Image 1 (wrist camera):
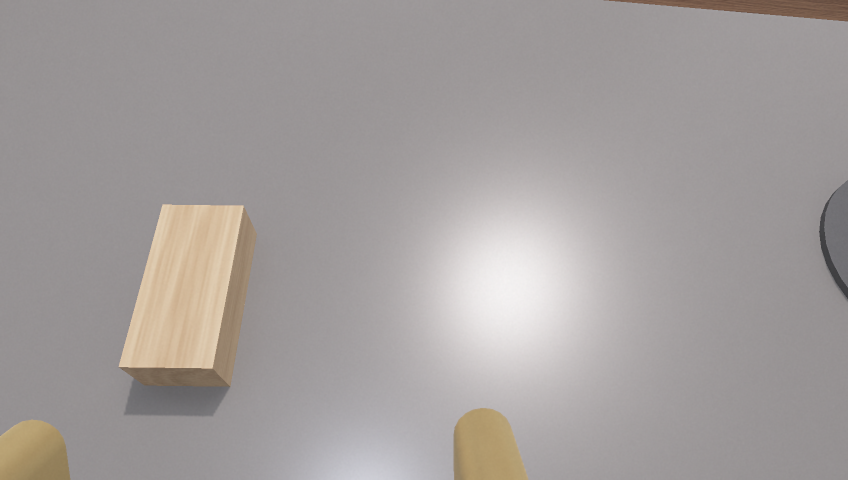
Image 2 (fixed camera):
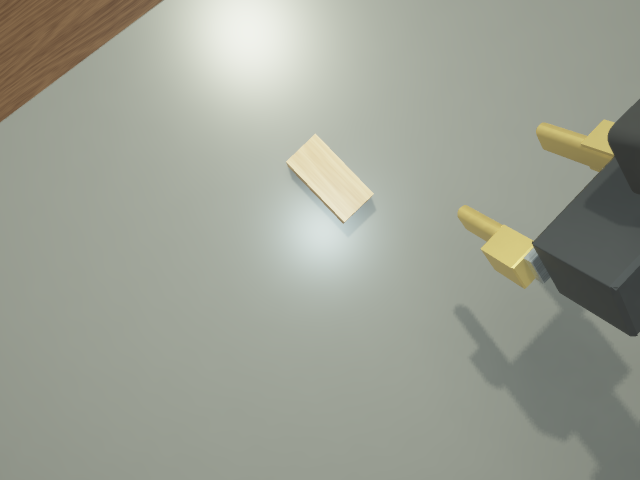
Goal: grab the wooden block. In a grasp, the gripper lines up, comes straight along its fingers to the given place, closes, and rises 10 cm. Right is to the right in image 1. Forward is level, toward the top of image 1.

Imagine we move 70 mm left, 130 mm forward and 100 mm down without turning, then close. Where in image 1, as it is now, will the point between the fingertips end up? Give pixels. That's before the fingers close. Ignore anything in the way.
(192, 180)

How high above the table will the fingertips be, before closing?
33 mm

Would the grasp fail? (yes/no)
yes

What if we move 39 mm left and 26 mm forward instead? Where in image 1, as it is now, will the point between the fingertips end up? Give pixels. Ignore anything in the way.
(79, 323)

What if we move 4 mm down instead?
(270, 473)

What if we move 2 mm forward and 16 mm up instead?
(243, 441)

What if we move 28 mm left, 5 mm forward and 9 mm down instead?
(125, 448)

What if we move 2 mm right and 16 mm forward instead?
(288, 376)
